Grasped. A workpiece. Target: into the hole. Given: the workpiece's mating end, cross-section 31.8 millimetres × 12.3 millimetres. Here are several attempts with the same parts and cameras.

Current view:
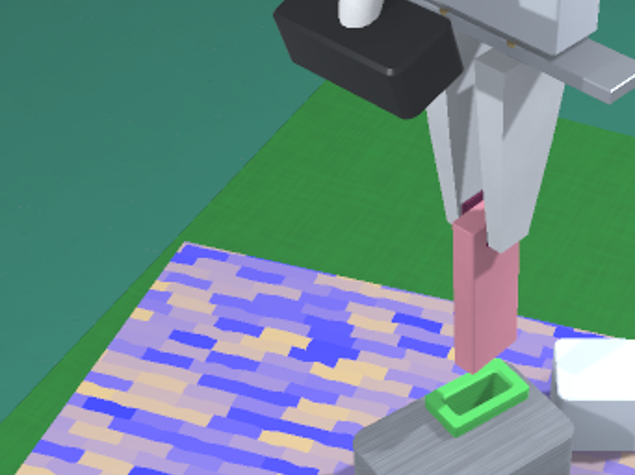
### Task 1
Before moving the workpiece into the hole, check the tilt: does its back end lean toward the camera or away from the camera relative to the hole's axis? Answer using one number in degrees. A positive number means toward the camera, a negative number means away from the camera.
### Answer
1
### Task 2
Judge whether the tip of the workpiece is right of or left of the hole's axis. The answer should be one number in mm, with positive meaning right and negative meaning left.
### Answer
3.5
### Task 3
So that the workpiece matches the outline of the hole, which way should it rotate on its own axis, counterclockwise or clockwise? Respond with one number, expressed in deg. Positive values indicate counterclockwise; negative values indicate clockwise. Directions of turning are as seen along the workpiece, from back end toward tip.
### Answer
-11
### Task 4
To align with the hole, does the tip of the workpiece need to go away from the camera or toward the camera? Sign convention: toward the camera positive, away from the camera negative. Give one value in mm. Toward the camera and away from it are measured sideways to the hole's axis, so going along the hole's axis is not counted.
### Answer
-5.8
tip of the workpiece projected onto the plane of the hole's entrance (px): [484, 400]
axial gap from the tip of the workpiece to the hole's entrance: 33.9 mm

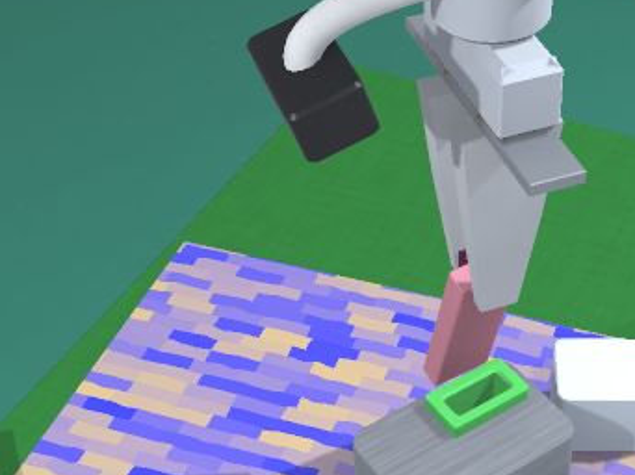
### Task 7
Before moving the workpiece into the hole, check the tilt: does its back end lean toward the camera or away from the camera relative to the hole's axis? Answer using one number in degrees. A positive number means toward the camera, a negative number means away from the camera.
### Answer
14
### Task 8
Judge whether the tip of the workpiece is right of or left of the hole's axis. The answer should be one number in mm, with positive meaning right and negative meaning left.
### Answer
-10.9
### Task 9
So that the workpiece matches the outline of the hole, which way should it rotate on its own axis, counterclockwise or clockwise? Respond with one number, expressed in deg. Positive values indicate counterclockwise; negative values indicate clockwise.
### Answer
3
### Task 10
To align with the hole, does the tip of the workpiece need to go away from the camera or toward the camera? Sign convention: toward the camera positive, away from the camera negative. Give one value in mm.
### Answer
15.6
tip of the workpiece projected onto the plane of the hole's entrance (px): [455, 368]
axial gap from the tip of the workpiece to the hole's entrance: 2.4 mm

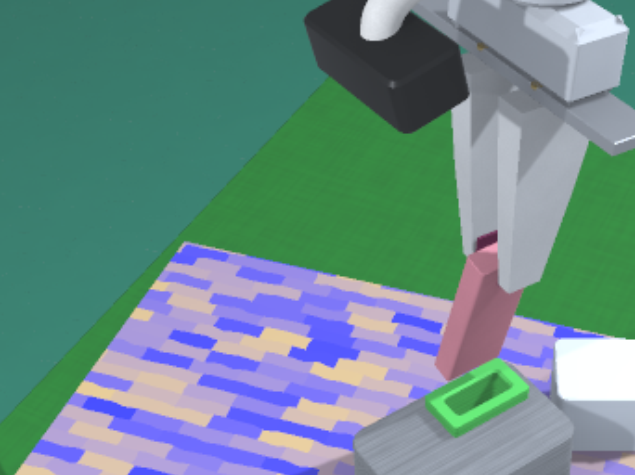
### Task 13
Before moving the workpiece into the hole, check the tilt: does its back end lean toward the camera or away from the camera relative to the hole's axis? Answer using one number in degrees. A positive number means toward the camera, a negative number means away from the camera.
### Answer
10
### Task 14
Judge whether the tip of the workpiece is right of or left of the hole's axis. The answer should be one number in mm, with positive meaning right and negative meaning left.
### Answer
-5.4
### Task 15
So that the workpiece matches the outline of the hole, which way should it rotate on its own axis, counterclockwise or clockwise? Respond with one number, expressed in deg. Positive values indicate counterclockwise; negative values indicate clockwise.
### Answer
0
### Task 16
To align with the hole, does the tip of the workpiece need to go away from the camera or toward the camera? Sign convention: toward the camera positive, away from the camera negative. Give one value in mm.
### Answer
7.4
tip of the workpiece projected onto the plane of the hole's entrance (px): [466, 380]
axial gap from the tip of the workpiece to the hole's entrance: 14.4 mm

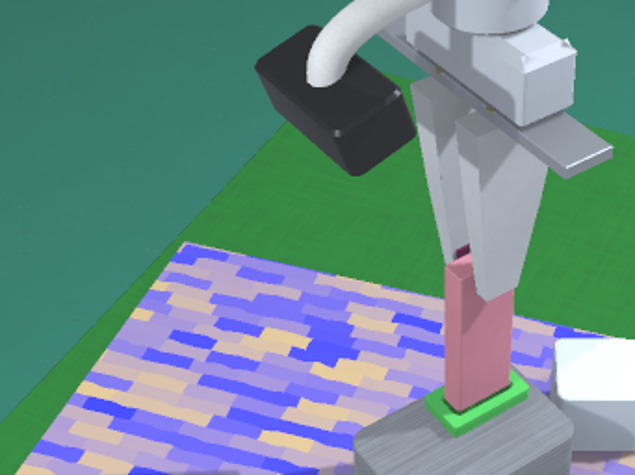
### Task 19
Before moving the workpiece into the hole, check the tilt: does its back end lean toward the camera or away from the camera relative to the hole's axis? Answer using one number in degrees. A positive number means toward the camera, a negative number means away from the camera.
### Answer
0
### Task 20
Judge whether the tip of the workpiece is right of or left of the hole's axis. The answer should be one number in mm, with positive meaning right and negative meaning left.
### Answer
0.0
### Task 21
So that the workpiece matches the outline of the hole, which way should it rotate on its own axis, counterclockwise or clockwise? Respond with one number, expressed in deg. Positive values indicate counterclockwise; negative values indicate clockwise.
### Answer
0
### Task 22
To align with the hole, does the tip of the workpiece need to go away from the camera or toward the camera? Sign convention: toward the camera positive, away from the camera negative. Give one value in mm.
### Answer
0.0
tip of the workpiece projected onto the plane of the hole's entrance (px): [477, 391]
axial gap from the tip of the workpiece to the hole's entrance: 0.7 mm

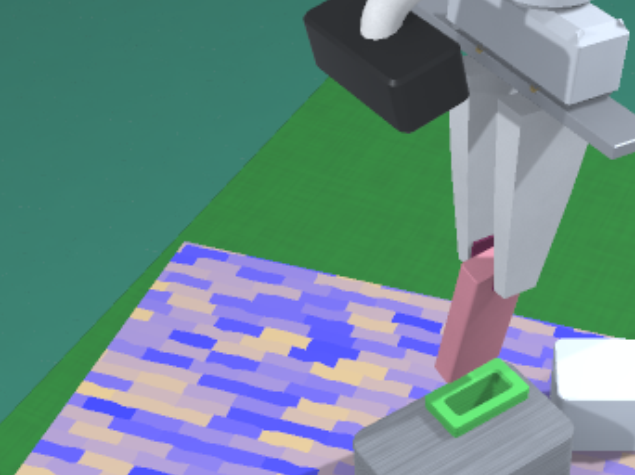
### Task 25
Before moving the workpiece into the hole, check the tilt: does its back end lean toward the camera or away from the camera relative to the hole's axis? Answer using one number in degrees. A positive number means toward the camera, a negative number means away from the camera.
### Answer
13
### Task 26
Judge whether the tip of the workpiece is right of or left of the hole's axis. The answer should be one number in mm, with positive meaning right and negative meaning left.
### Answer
-5.3
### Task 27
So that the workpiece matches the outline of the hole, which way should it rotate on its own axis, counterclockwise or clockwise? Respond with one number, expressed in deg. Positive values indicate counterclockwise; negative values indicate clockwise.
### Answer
-1
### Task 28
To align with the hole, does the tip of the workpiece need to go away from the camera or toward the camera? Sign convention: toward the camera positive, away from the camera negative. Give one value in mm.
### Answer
6.0
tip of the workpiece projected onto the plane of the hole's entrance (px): [466, 382]
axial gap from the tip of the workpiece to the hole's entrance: 15.0 mm

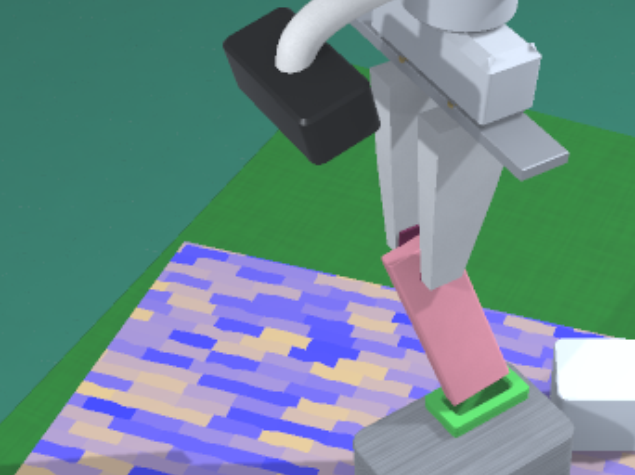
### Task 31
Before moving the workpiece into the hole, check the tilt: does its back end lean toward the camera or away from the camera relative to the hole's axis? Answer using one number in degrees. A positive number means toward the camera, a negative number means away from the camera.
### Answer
-7
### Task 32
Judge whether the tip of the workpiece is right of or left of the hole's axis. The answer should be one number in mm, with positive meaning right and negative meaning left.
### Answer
0.0
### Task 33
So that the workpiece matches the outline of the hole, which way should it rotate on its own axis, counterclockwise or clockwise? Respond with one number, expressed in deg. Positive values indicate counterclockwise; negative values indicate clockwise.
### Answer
9
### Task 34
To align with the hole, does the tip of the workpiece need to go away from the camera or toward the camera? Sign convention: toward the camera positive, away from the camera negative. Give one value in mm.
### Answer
0.0
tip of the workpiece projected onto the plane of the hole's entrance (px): [477, 391]
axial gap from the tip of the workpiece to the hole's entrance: 5.4 mm

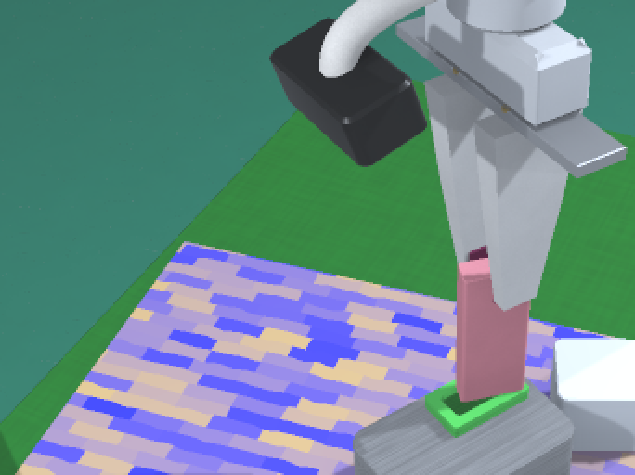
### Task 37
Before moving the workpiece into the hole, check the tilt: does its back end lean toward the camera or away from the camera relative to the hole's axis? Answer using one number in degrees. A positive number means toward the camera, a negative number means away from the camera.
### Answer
5
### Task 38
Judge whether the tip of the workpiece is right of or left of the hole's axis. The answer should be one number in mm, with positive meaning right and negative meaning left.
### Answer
5.9
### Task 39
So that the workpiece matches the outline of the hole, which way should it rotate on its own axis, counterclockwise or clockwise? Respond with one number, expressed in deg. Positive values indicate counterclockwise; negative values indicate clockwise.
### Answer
21
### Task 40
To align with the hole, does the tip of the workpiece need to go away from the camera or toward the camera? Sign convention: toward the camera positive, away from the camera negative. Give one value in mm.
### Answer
2.7
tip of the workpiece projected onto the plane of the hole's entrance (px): [489, 388]
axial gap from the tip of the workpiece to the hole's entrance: 0.9 mm
